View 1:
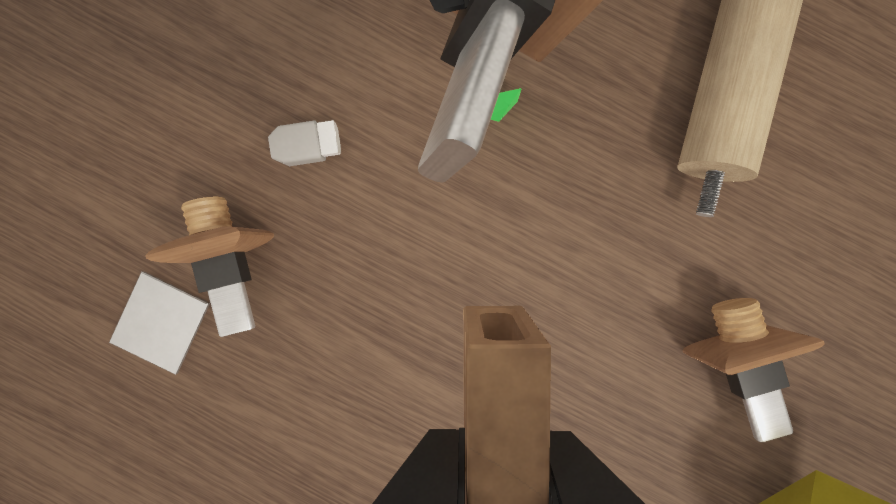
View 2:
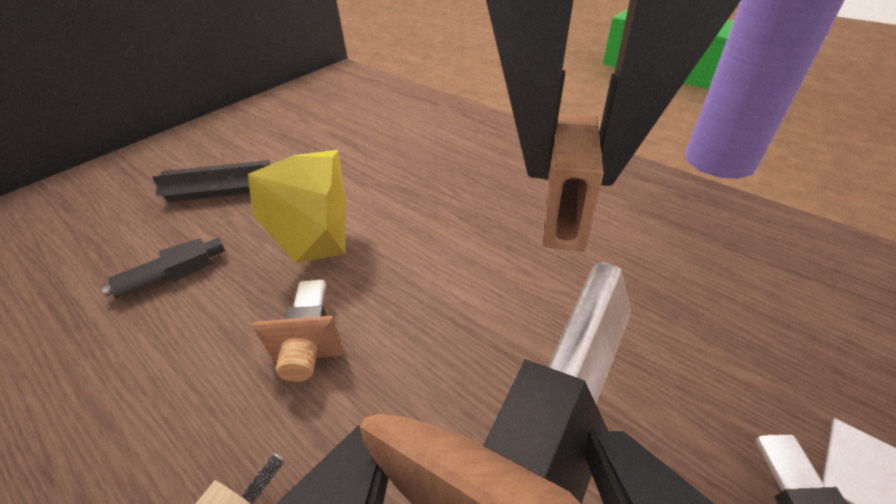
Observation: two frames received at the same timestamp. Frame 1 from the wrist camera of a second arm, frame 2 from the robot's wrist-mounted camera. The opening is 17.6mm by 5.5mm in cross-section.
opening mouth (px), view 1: (500, 321)
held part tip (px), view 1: (444, 163)
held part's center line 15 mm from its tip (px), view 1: (474, 79)
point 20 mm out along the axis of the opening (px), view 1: (500, 189)
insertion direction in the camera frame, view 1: [0.01, 1.00, 0.10]
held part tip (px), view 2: (613, 288)
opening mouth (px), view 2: (570, 212)
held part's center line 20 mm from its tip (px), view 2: (575, 381)
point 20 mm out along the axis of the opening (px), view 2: (570, 267)
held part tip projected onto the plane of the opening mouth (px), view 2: (606, 218)
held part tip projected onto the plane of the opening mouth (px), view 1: (446, 321)
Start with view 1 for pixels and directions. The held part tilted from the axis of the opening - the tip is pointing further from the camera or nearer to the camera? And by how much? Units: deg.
nearer, 21°
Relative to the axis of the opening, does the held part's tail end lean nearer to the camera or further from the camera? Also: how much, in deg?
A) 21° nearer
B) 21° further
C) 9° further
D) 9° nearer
B
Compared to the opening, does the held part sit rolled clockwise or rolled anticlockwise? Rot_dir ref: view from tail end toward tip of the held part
anticlockwise
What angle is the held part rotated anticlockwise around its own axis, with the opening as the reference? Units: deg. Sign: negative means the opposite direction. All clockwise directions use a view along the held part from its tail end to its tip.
+18
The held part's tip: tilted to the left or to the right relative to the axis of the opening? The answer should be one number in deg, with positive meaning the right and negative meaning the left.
-17
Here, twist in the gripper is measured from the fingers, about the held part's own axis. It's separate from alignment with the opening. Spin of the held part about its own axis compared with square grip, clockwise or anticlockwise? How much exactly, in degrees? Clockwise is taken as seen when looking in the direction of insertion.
anticlockwise, 27°
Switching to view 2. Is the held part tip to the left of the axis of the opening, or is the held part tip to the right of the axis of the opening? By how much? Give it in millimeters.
right, 7.9 mm
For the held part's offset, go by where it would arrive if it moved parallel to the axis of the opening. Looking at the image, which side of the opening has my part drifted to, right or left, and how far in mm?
Right, 7.9 mm
